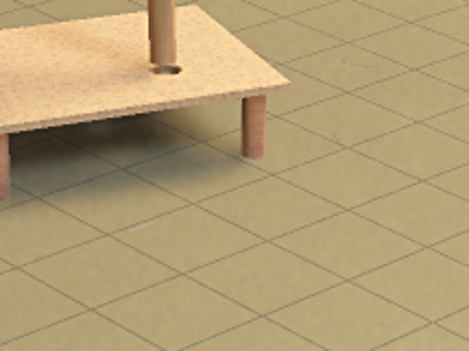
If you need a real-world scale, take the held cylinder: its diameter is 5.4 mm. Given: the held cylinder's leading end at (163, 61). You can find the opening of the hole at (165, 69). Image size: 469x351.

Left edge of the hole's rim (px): (150, 69)
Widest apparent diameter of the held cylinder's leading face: 27 px
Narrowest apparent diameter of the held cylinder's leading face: 8 px
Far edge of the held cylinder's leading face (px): (163, 57)
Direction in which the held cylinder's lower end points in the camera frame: [0.00, 0.88, 0.48]
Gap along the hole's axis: 1.9 mm
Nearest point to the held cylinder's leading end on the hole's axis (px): (165, 60)
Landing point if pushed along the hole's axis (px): (163, 70)
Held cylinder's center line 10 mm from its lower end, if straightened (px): (163, 13)

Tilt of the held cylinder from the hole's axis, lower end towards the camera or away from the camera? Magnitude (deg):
5° towards

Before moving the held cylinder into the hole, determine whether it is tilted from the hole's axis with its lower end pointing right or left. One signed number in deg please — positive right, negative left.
+2

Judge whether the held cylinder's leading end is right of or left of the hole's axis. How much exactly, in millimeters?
0.4 mm left
